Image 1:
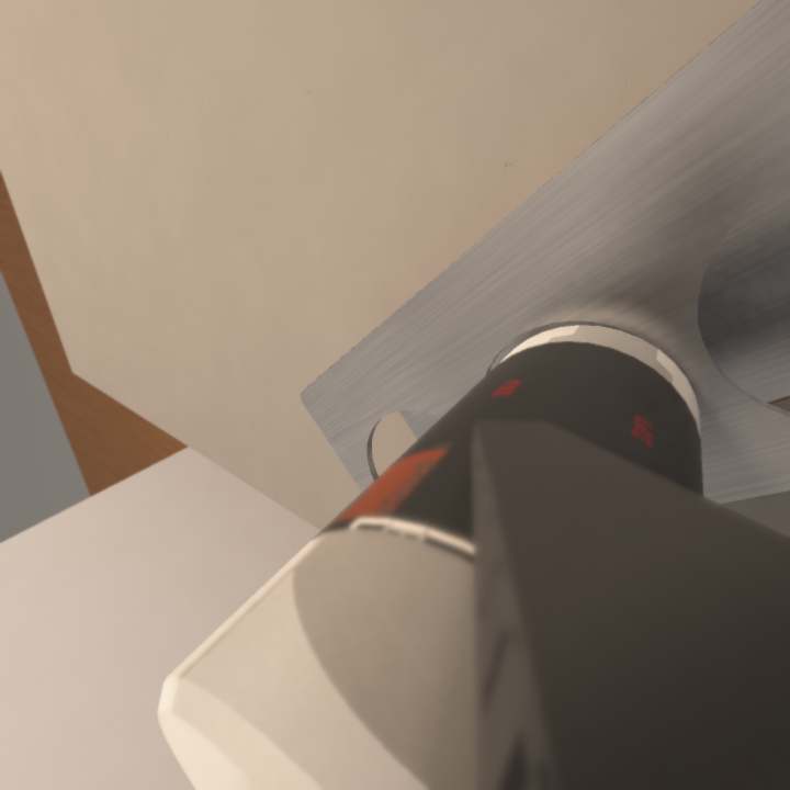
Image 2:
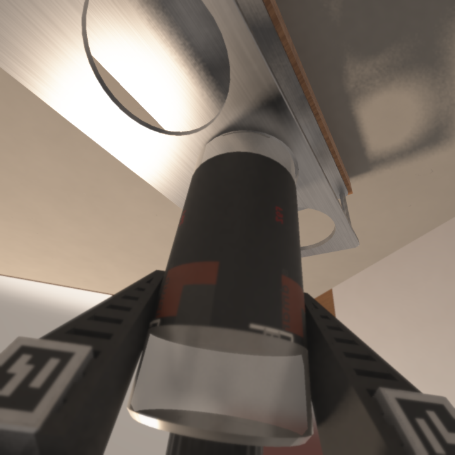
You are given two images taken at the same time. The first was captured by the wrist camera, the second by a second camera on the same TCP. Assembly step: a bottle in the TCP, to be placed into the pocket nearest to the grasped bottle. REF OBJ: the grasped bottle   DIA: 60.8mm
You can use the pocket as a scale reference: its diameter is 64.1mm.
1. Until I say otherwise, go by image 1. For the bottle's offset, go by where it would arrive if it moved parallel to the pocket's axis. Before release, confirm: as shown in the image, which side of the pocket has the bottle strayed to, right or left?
Right
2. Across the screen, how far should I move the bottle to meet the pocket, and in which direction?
2.1 mm to the left
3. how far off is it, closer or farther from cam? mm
closer, 1.9 mm
